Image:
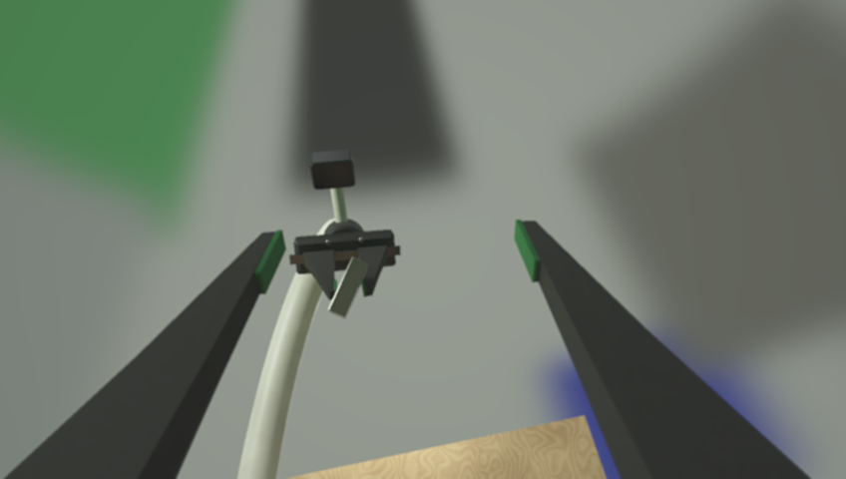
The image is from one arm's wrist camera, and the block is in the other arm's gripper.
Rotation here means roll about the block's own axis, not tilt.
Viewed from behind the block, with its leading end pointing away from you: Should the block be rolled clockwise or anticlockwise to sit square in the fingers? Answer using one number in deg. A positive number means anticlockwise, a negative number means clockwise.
-29
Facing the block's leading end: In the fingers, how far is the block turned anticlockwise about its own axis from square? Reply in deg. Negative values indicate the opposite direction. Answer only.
-29
